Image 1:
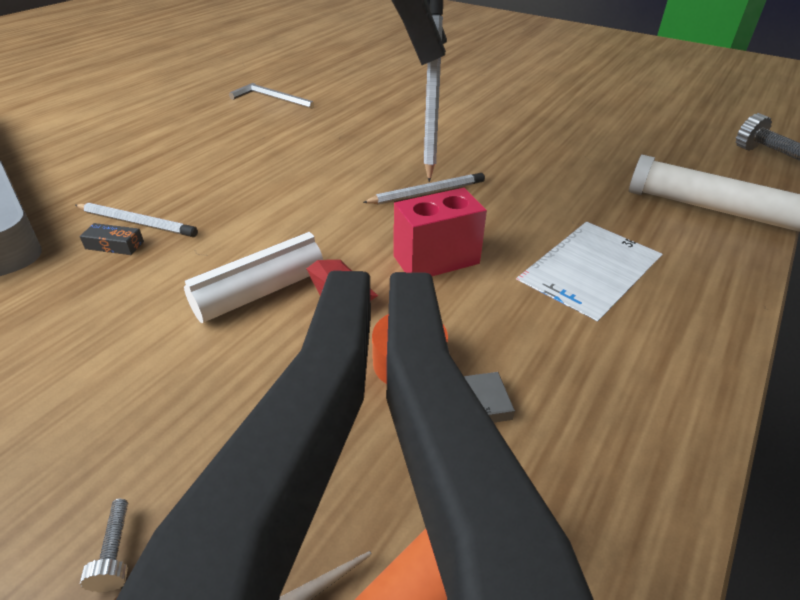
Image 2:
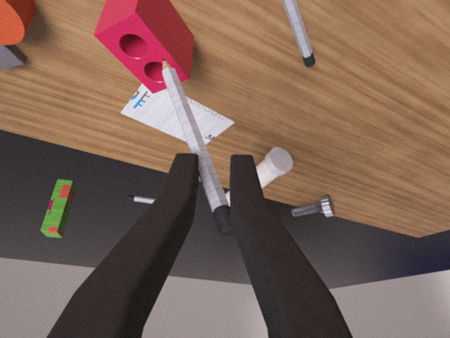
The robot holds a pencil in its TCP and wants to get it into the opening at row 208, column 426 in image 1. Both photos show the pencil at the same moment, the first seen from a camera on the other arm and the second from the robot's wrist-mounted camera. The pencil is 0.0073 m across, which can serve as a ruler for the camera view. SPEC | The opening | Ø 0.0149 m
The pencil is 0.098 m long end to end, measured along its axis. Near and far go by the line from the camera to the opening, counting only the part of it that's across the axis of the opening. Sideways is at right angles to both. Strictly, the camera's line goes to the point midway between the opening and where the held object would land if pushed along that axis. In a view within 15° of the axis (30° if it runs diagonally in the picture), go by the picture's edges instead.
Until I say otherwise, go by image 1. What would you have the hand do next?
Swing the pencil's back end 21° nearer to the camera, pivoting on its leading end. Move the pencil 16.4 mm nearer to the camera. Then push it straight in.
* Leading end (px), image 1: [429, 182]
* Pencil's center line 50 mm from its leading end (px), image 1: [432, 91]
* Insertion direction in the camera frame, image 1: [-0.01, 0.75, 0.66]
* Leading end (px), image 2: [163, 59]
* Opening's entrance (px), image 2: [134, 46]
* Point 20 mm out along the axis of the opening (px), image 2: [127, 73]
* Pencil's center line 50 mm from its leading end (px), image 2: [191, 132]
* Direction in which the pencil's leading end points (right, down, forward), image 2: [-0.34, -0.81, 0.48]
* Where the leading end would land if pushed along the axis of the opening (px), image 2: [165, 48]
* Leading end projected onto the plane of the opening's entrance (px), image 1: [428, 194]
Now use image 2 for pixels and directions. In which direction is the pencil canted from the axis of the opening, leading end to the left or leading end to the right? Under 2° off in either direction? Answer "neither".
Left
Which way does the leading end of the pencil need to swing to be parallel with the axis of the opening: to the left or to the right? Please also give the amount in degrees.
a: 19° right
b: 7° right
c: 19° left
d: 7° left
a
